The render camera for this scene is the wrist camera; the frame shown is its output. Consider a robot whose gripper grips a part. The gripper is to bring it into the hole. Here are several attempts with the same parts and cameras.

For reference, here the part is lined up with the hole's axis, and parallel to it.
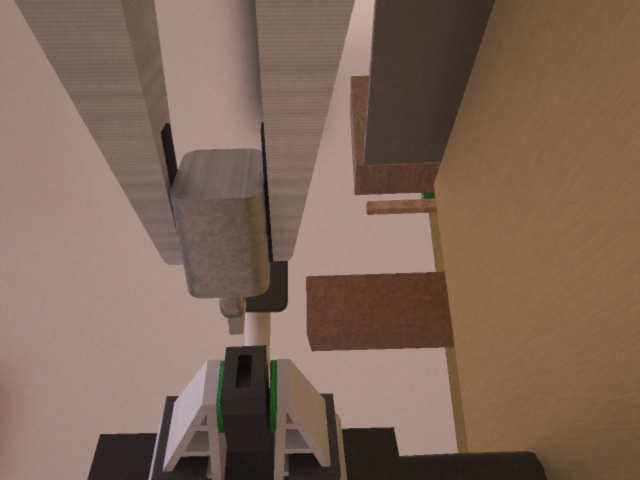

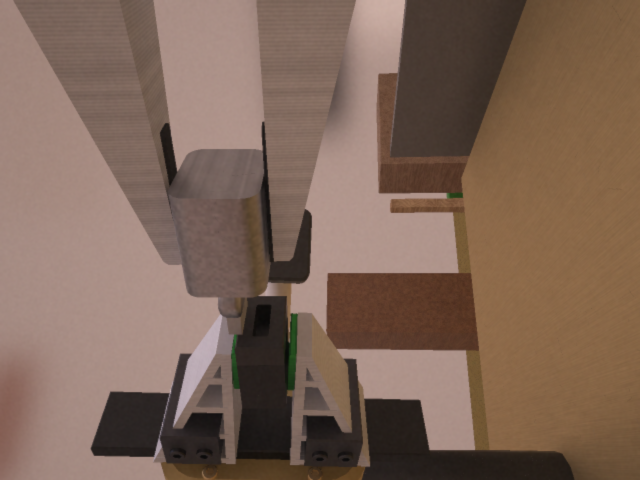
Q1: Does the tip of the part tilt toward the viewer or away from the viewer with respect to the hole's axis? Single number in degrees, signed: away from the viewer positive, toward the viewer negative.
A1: 0
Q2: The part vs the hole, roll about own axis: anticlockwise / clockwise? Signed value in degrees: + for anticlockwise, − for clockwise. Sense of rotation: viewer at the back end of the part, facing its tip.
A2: -1
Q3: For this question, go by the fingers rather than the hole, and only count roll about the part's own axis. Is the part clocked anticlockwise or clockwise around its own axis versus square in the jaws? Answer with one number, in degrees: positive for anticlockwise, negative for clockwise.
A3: -4
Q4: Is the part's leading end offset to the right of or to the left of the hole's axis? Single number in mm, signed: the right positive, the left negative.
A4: -6.3
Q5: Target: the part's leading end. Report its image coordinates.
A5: (238, 319)
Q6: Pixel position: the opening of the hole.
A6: (262, 319)
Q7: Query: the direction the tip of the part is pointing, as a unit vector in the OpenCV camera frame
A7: [-0.01, 0.83, 0.56]

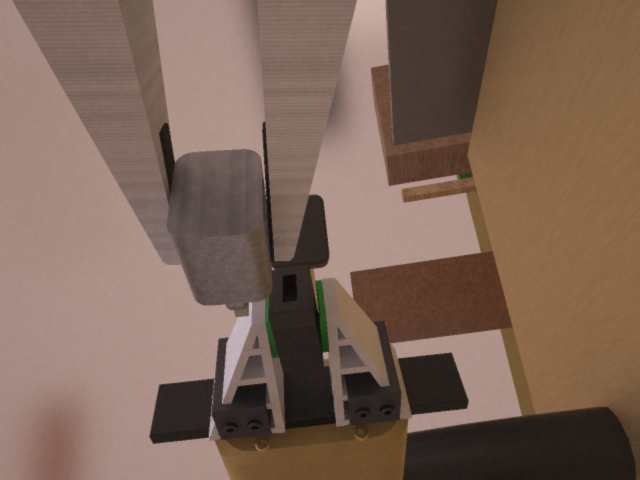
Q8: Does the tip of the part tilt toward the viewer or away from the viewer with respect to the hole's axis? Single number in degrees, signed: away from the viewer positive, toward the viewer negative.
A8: 20
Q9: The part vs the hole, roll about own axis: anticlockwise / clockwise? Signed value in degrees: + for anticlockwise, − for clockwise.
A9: 0
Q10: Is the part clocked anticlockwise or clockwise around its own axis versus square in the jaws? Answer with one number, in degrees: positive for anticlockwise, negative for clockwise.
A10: 2
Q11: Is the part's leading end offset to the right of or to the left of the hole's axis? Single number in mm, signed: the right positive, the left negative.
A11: -13.6
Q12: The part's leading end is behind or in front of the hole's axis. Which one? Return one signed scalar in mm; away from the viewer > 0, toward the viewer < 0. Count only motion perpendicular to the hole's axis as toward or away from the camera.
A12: -2.1
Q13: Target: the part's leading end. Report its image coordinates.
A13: (242, 298)
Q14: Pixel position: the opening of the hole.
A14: (289, 287)
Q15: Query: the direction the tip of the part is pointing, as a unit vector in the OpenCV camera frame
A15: [0.00, 0.61, 0.79]

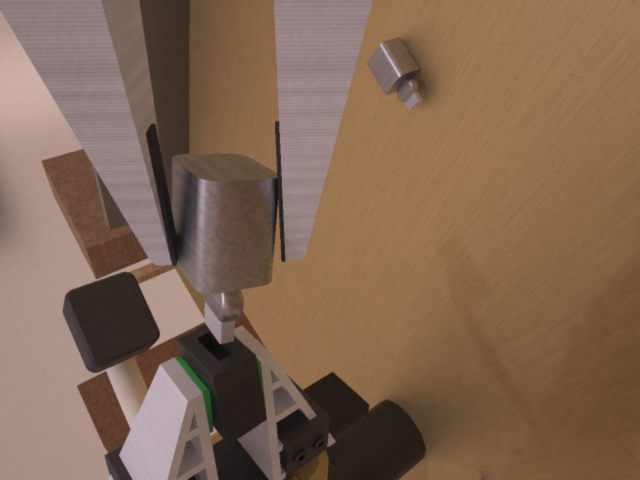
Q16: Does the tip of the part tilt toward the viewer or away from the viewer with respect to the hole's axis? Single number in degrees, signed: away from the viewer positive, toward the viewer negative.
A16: -4
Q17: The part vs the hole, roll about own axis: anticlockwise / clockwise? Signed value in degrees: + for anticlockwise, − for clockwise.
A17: -8
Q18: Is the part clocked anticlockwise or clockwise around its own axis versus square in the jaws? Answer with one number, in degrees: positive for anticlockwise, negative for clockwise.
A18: 28
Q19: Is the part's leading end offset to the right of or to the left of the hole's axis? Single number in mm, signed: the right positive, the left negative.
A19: 1.8
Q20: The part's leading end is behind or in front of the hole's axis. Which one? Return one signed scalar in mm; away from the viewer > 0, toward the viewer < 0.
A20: 0.8
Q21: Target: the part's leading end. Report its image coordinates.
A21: (218, 331)
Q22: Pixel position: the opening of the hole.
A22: (214, 345)
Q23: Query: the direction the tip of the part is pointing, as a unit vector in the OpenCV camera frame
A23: [-0.11, 0.93, 0.36]

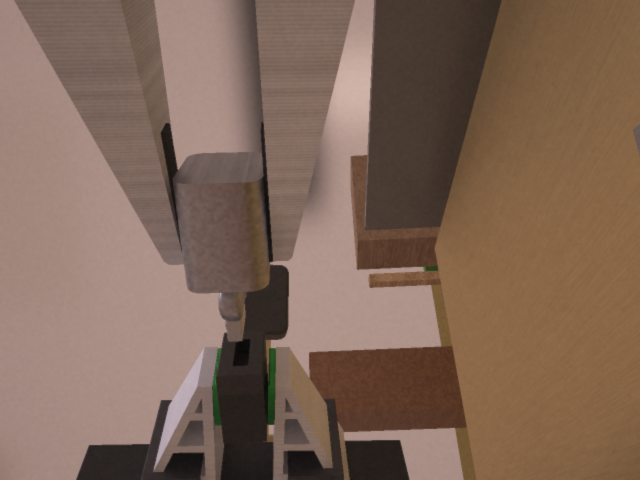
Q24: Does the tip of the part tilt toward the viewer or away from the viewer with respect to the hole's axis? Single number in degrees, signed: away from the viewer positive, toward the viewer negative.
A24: 0
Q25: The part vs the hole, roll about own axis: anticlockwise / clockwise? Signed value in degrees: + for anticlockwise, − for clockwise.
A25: 0
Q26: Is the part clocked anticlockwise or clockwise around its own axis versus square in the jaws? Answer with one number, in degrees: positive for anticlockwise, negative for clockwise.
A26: 0
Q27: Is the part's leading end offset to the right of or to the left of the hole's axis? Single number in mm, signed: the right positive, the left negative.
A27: -0.7
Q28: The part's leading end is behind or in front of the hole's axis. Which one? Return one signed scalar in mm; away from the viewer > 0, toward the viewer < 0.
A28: -5.4
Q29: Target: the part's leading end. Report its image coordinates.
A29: (237, 328)
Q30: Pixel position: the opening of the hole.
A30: (241, 351)
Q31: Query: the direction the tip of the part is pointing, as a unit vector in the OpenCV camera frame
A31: [0.01, 0.91, 0.42]

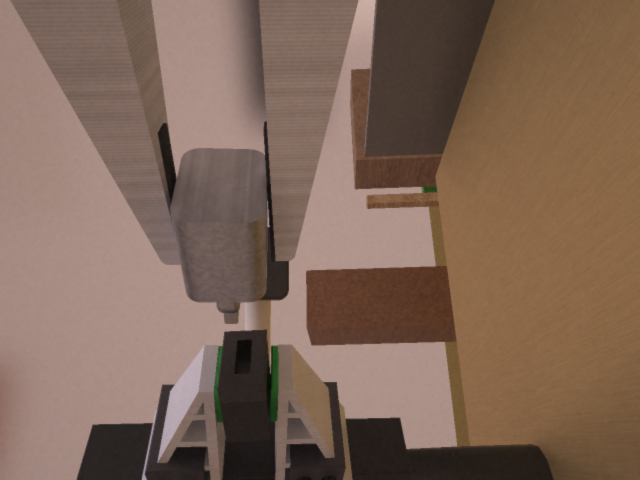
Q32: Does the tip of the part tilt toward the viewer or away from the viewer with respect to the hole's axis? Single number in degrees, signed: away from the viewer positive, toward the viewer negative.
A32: 12
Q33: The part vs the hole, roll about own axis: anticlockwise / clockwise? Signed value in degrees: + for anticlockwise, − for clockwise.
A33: 0
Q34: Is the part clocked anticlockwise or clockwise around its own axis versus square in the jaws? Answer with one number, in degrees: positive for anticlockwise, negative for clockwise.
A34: 0
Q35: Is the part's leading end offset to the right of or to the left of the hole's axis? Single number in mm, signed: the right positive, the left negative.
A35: -1.3
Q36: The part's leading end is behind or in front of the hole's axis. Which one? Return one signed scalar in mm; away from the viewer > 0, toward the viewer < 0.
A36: 8.5
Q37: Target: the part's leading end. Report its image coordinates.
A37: (232, 306)
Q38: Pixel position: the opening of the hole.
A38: (243, 356)
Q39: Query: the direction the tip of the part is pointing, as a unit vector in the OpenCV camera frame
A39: [-0.07, 0.69, 0.72]

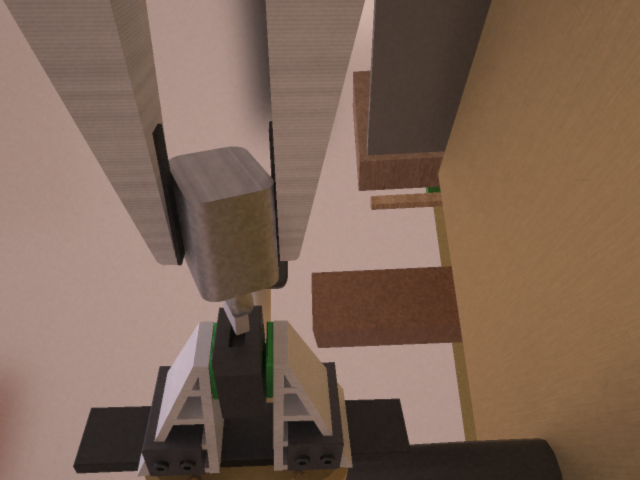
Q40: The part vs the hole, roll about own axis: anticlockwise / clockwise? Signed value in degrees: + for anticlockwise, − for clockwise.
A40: 22
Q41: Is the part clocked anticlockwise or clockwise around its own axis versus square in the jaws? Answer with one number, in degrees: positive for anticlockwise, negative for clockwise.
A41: 22
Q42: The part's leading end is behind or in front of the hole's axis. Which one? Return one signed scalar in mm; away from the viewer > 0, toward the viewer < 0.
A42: 0.1
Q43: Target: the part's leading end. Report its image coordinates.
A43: (236, 319)
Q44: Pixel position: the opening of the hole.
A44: (237, 330)
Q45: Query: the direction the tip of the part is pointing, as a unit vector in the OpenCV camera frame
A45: [-0.01, 0.83, 0.56]

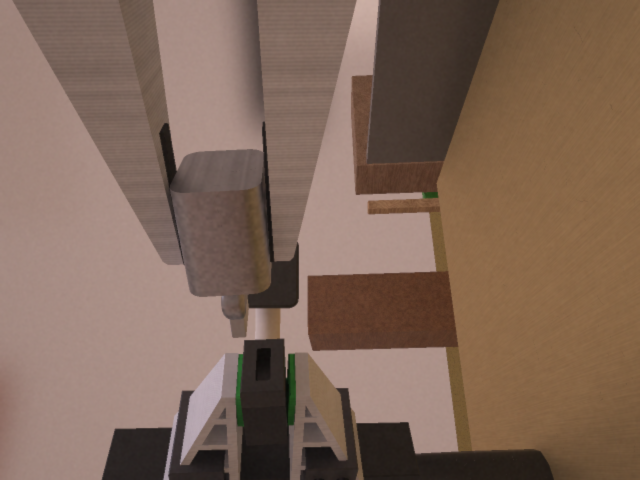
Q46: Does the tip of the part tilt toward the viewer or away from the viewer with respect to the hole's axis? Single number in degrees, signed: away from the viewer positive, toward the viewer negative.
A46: -4
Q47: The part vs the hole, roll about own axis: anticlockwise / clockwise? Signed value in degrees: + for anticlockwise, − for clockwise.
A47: 0
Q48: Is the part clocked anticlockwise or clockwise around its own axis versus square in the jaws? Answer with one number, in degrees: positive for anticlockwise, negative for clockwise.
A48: 0
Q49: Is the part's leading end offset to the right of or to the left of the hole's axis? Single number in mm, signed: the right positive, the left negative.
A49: -5.0
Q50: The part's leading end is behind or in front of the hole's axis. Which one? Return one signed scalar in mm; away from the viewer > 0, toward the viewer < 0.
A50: -1.5
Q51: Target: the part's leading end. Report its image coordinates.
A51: (240, 323)
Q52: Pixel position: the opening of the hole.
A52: (263, 363)
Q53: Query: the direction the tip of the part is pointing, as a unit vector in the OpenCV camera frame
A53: [0.03, 0.87, 0.50]
